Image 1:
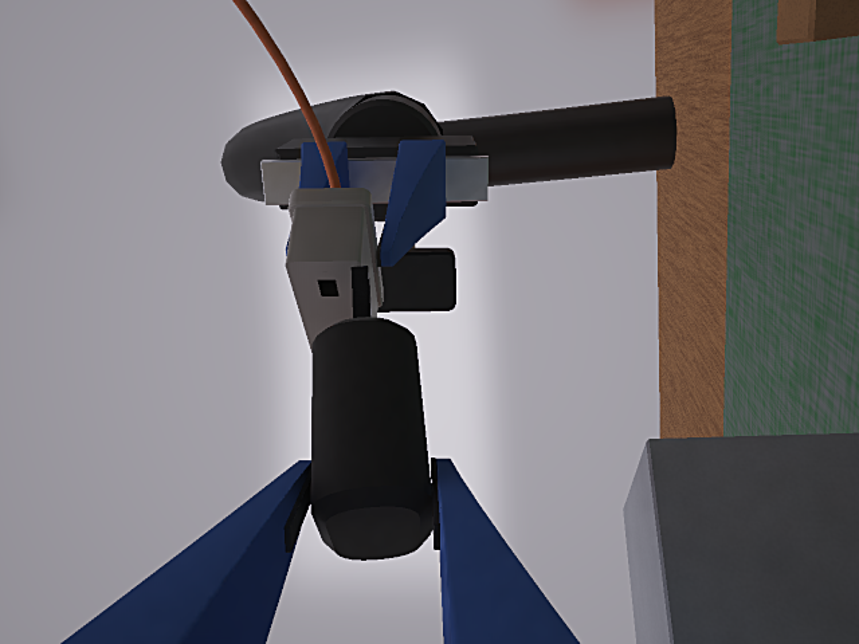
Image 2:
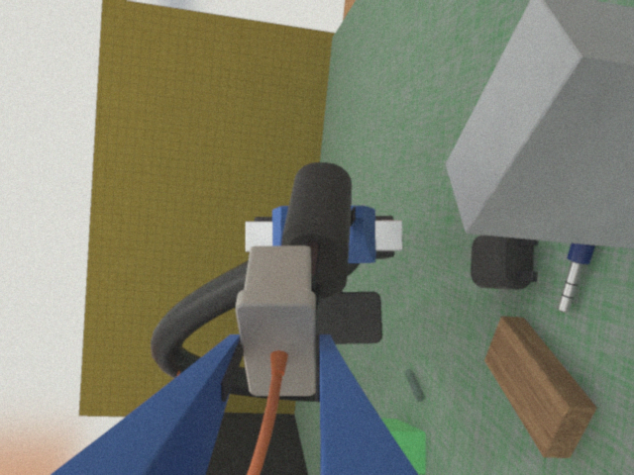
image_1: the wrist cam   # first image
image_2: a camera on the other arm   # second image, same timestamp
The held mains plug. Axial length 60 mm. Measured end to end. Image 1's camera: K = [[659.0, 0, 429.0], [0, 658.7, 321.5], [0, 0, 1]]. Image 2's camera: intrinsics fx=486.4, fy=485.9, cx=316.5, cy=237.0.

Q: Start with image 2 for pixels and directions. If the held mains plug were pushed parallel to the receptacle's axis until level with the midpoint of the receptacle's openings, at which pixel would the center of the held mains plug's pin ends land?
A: (309, 305)

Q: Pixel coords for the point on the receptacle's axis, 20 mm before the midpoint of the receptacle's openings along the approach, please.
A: (286, 251)

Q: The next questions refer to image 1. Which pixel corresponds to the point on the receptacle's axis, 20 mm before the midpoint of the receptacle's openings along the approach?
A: (328, 379)

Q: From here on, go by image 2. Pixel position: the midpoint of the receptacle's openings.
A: (283, 293)

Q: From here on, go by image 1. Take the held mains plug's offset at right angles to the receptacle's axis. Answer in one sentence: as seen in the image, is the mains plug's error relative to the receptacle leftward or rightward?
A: Its error is rightward.

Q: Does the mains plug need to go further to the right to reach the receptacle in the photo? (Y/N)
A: N

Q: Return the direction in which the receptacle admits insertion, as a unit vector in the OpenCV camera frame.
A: [-0.01, -0.81, 0.58]

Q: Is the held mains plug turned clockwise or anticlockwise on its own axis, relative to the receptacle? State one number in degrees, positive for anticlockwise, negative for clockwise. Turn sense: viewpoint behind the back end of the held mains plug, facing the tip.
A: -1

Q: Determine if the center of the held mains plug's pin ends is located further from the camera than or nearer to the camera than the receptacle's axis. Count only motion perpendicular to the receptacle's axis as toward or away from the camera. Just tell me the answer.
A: Nearer

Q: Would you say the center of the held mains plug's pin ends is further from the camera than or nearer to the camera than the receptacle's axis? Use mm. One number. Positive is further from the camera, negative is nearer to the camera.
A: -7.3

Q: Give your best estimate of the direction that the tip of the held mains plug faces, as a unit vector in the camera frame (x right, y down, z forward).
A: [-0.10, -0.81, 0.58]

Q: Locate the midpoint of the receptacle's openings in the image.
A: (334, 314)

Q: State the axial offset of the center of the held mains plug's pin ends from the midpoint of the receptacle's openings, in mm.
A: 0.3 mm

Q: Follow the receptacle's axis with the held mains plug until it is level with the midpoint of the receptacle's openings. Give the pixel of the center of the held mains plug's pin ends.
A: (364, 299)

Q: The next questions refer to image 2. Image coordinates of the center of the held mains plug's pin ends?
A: (309, 304)

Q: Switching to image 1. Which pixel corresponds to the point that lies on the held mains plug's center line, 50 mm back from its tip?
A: (373, 487)

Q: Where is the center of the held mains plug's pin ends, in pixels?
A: (364, 300)

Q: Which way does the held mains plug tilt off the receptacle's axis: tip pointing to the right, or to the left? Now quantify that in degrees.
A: Left, 5 deg

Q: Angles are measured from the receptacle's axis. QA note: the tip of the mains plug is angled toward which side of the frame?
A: Left
